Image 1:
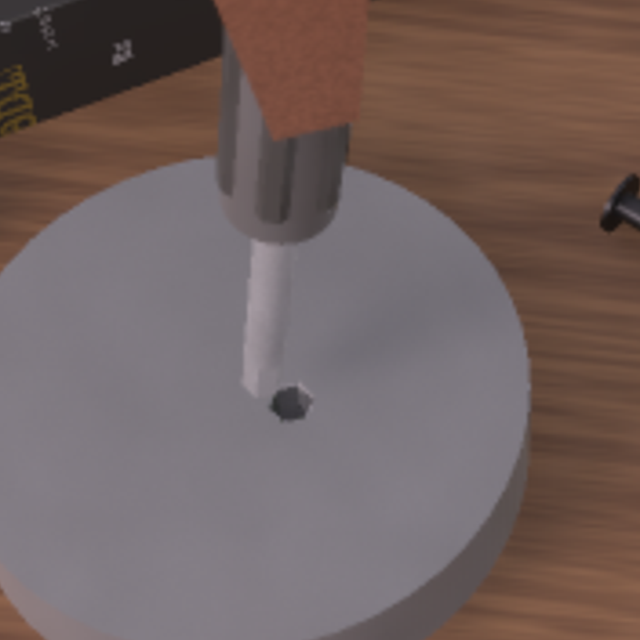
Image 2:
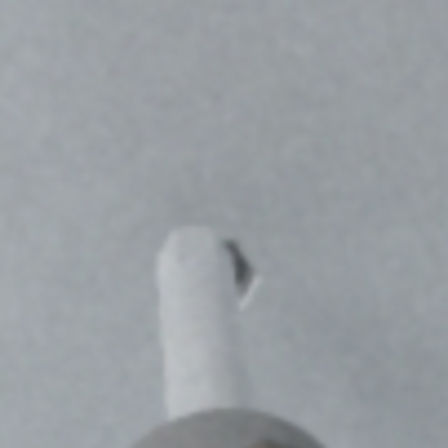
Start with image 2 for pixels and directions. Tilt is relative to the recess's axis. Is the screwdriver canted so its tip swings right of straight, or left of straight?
Left
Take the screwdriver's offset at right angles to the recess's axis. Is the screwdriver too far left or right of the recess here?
left
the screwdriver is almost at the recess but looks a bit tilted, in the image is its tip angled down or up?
its tip is angled up.
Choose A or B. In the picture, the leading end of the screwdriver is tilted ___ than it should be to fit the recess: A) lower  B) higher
B
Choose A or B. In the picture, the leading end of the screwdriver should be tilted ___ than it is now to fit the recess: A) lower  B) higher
A
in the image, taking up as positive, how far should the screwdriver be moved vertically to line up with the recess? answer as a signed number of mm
-3.9 mm
